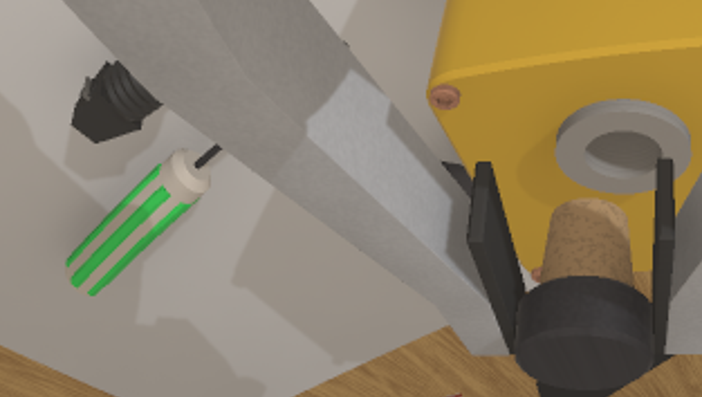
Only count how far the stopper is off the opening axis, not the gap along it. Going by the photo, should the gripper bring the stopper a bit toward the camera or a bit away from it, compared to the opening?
A bit away from the camera, 14.2 mm.
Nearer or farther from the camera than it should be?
nearer
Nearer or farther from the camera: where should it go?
farther
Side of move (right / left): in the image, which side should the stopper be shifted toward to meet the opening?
Right
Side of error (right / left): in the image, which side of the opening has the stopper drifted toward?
Left
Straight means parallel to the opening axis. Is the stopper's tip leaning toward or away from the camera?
It's leaning away from the camera.
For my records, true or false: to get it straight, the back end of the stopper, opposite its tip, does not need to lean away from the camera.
False
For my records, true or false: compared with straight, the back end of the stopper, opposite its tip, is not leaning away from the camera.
True
